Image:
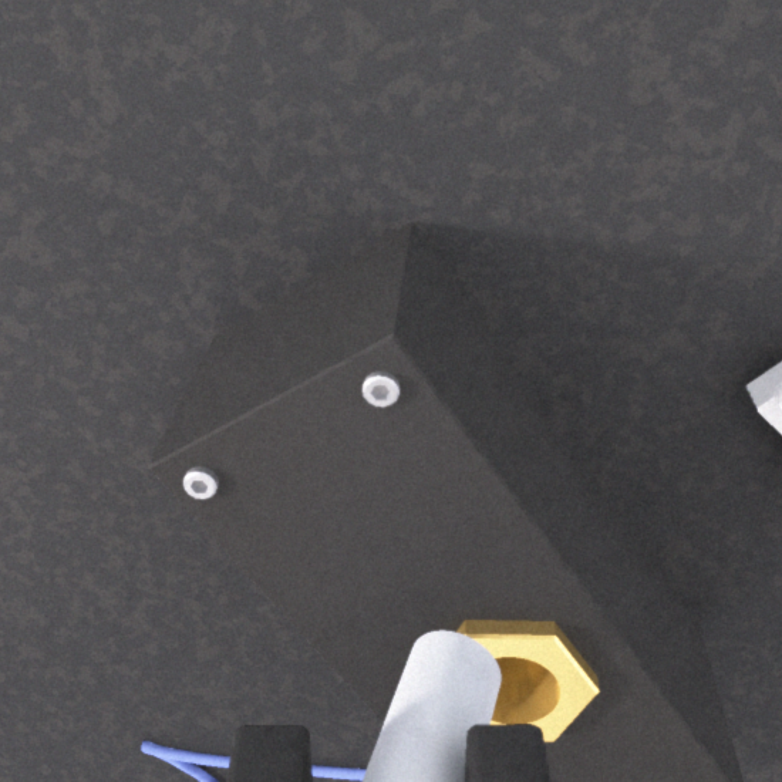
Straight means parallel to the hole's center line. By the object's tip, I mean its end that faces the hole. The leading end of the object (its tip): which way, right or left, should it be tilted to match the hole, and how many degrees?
Left, 13°

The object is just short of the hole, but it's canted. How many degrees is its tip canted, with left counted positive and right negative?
-13°

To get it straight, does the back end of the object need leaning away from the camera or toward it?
Away from the camera

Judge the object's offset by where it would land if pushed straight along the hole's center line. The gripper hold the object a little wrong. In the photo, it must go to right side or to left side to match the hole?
Right side

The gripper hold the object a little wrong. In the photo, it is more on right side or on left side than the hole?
Left side

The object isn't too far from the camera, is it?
No, it isn't.

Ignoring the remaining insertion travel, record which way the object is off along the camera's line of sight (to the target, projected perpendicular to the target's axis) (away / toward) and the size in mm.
Toward, 17.3 mm

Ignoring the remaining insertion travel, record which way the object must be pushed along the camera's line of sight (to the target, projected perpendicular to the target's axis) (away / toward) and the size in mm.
Away, 17.3 mm
